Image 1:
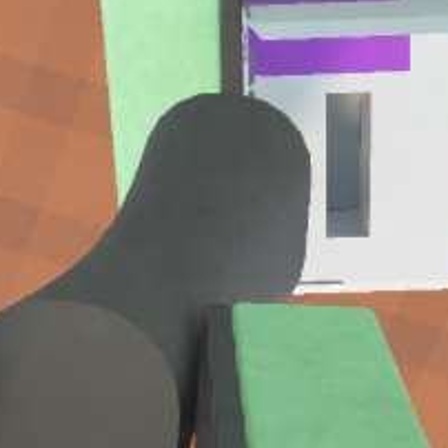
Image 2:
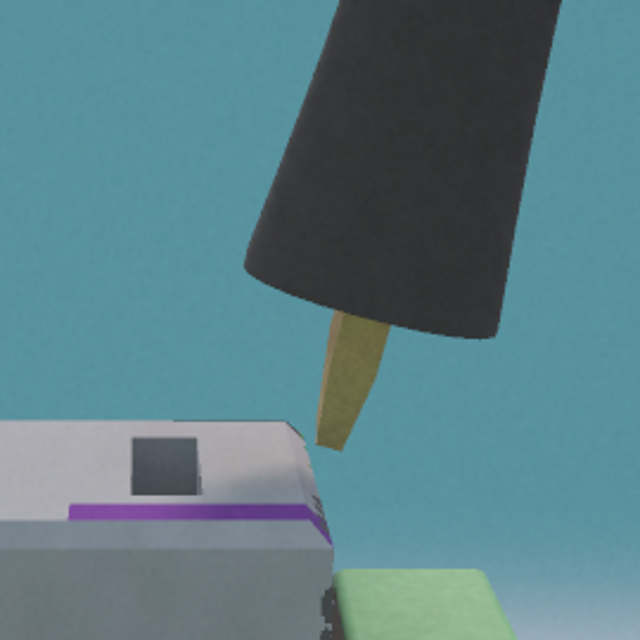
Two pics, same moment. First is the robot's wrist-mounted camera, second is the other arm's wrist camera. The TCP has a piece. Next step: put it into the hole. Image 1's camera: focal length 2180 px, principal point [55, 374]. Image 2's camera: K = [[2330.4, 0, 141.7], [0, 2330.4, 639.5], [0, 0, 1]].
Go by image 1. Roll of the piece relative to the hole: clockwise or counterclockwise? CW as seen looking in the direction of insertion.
Clockwise

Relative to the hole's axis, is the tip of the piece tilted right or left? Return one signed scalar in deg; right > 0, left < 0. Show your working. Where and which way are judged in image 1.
Tip at [243, 180]
30 mm back along its center line: [141, 335]
If it were straight, that would be at [273, 340]
The difference has a component of 126.6 px left
At about 18.33 px/mm, that's 126.6 / 18.33 = 6.9 mm
Its back end leans asin(6.9 / 30) = 13° that way, so its tip points right
So: +13
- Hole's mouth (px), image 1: [348, 165]
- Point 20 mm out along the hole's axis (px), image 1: [381, 261]
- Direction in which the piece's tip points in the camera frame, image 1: [0.26, -0.36, 0.89]
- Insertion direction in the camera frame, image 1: [0.03, -0.37, 0.93]
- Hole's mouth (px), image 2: [165, 465]
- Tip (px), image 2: [328, 434]
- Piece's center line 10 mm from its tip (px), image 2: [391, 211]
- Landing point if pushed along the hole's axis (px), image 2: [328, 462]
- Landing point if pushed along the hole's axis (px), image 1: [242, 174]
